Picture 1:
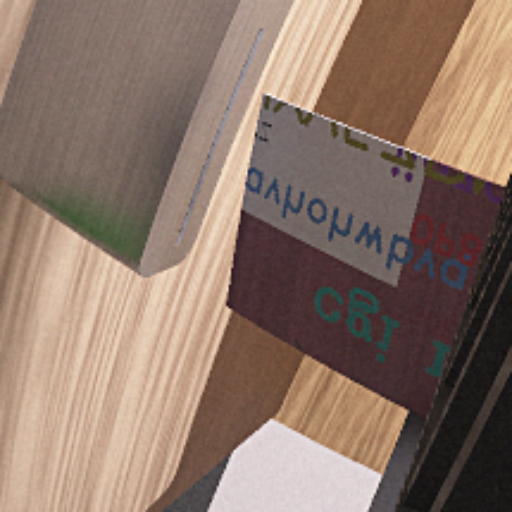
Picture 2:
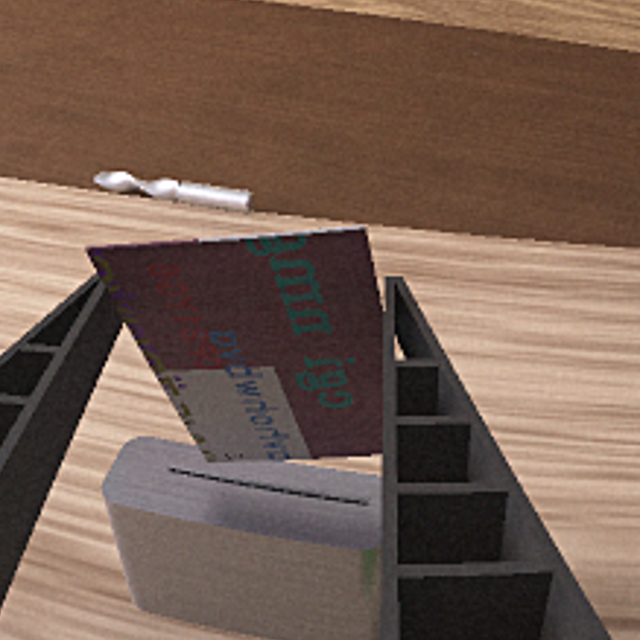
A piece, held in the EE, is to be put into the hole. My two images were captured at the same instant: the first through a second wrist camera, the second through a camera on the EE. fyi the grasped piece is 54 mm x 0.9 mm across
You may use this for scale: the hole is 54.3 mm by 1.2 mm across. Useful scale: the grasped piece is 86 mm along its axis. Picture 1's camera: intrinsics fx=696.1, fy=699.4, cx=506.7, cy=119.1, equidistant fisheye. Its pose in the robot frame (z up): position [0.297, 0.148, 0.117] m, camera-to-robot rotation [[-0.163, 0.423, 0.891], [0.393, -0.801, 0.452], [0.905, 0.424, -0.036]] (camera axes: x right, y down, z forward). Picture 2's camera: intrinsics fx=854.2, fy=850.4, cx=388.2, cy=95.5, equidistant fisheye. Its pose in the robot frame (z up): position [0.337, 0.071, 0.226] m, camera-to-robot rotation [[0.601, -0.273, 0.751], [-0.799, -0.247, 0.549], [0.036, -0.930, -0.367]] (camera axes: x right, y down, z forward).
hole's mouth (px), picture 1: (216, 140)
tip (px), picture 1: (242, 204)
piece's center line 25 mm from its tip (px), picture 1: (324, 247)
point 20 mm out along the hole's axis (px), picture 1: (288, 179)
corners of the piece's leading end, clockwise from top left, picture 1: (261, 99), (264, 99), (228, 300), (226, 301)
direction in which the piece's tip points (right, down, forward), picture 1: [-0.89, -0.30, 0.34]
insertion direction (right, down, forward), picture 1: [-0.91, -0.42, 0.04]
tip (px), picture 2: (308, 458)
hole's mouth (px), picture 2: (266, 486)
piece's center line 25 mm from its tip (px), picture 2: (288, 410)
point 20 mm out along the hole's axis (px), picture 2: (262, 434)
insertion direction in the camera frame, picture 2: [-0.04, 0.93, 0.37]
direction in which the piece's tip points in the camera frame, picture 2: [0.12, 0.78, 0.61]
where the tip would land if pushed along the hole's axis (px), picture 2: (309, 486)
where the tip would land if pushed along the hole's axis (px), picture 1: (204, 183)
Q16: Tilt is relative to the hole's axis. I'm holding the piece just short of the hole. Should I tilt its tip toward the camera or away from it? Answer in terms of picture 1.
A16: Toward the camera.
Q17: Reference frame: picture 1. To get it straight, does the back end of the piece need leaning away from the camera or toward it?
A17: Away from the camera
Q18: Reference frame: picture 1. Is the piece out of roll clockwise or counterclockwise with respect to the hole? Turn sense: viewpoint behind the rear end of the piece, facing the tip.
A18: counterclockwise
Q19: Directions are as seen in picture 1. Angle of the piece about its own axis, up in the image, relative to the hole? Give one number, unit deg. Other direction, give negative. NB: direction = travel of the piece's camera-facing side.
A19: -9
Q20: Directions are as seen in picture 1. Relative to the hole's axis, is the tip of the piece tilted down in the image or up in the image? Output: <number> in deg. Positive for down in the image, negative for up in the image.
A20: 1
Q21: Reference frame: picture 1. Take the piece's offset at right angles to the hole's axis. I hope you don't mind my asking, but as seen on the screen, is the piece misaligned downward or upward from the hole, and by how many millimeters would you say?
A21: Downward, 10.1 mm
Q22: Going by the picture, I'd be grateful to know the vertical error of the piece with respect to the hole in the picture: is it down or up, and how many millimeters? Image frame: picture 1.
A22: Down, 10.1 mm
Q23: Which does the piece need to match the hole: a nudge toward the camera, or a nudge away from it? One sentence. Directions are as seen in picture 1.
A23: It needs a nudge toward the camera.
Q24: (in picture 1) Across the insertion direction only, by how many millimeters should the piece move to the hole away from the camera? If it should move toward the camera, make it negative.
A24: -5.6 mm
